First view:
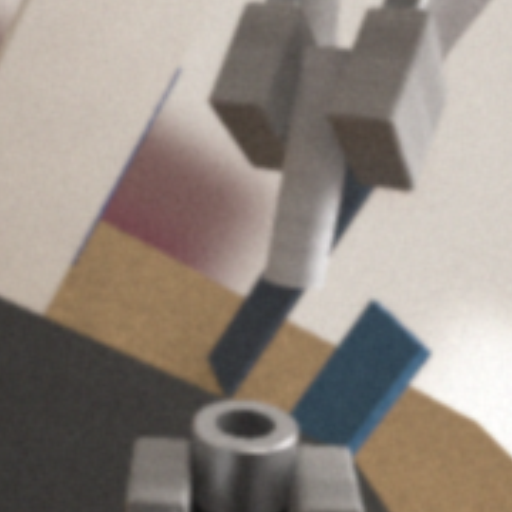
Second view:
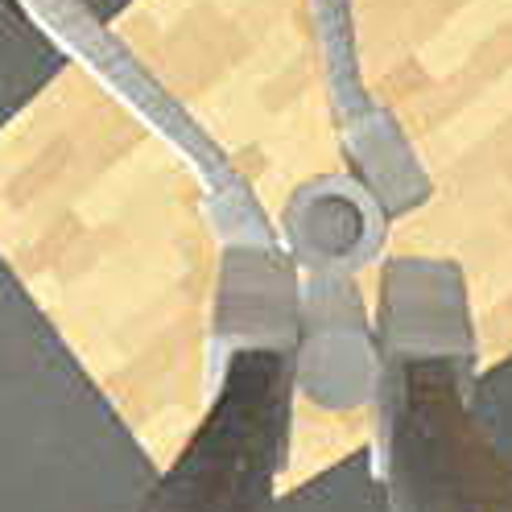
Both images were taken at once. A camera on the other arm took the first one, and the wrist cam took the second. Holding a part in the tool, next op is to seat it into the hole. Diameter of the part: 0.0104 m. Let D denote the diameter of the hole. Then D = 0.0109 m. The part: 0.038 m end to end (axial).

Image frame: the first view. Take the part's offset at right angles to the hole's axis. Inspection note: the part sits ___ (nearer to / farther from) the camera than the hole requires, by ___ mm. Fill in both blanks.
Farther from, 10.1 mm

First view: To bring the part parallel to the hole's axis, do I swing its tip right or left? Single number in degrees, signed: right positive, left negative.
5

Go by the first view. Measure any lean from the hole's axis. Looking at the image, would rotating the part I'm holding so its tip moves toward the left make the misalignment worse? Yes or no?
Yes

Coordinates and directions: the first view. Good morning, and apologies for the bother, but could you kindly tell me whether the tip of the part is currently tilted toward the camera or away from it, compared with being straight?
Toward

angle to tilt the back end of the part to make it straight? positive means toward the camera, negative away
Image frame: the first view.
+9°
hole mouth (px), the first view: (245, 423)
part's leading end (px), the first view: (292, 282)
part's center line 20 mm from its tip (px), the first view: (314, 164)
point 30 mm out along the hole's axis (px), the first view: (258, 260)
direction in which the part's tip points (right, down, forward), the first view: [-0.15, 0.94, 0.31]
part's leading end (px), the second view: (329, 298)
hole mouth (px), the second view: (332, 225)
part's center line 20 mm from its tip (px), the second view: (333, 331)
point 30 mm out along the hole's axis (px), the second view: (343, 221)
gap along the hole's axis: 23.6 mm
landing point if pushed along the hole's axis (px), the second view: (322, 291)
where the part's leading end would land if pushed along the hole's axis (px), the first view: (280, 401)

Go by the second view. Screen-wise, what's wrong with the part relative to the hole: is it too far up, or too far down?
It's too far down on the screen.
